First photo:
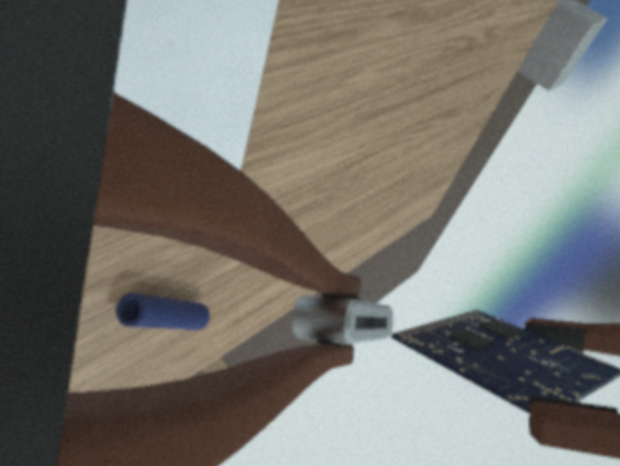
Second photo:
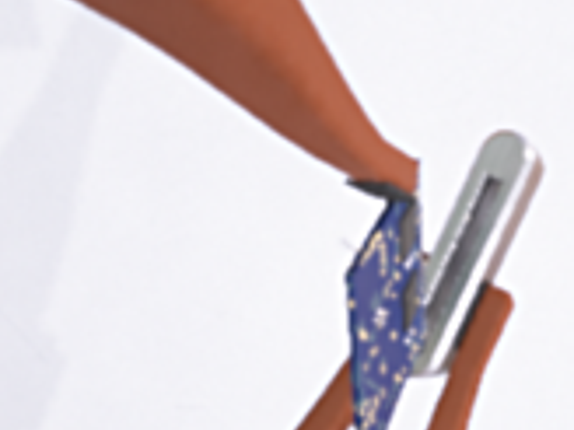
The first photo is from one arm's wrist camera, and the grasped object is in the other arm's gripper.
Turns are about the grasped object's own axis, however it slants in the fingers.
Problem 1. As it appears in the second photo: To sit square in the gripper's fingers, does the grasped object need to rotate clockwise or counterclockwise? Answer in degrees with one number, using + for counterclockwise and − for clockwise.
-2
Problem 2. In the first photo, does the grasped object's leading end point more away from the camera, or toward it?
Away
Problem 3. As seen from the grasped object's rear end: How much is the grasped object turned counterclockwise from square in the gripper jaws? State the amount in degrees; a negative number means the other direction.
2
